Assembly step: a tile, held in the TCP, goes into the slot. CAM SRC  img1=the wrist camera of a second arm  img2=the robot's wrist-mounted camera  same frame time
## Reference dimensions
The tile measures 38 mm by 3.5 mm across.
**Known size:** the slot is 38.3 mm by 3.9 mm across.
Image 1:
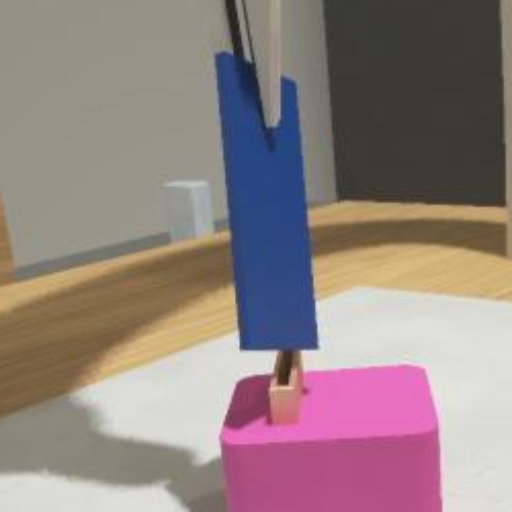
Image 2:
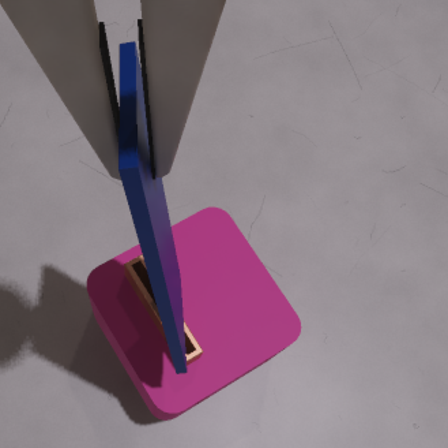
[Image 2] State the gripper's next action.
Tilt the tile's top 15° right and 13° towards the camera, pivoting on its tip. Twist it 28° counterclockwise, as seen from its top. Shift the tile 6 mm left and 6 mm away from the camera. Then slide it straight in.
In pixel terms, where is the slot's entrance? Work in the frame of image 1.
(285, 365)
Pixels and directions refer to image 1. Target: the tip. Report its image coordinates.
(281, 350)
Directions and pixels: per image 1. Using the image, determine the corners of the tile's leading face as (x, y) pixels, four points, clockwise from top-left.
(240, 350), (250, 349), (319, 349), (309, 350)
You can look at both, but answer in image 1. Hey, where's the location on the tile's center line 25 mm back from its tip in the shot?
(274, 267)
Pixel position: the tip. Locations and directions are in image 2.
(178, 322)
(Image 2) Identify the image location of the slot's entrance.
(163, 306)
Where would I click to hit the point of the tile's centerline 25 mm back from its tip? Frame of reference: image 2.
(168, 279)
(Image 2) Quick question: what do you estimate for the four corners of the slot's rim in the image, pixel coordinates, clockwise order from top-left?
(131, 265), (140, 260), (196, 349), (187, 355)
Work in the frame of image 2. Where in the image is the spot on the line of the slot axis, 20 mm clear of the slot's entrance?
(166, 289)
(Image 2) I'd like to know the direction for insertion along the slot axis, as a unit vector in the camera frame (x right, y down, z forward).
[-0.05, 0.24, 0.97]
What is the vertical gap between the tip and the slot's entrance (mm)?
8
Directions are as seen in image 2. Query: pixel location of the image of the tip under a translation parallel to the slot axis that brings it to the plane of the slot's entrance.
(176, 328)
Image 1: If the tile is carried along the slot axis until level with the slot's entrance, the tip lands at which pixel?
(284, 375)
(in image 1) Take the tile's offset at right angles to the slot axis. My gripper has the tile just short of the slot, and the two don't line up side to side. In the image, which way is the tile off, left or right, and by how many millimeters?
Left, 1 mm
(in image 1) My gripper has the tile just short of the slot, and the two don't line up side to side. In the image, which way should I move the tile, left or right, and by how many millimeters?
Right, 1 mm
